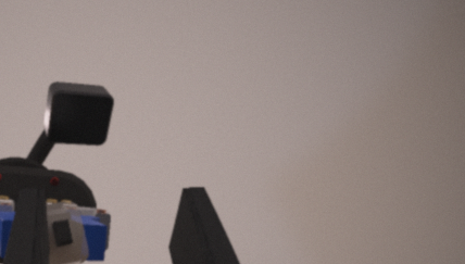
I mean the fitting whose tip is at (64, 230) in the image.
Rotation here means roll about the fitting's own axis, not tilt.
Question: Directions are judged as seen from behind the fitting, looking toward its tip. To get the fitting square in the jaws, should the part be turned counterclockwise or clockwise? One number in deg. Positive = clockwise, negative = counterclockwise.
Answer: -12
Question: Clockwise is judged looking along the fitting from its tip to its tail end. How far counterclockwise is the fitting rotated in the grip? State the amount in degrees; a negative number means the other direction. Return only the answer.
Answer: 12
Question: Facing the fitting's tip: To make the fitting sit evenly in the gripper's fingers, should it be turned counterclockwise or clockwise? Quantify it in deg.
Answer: Clockwise, 12°
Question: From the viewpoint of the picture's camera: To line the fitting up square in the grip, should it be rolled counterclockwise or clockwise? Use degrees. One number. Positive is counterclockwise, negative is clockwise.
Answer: -12
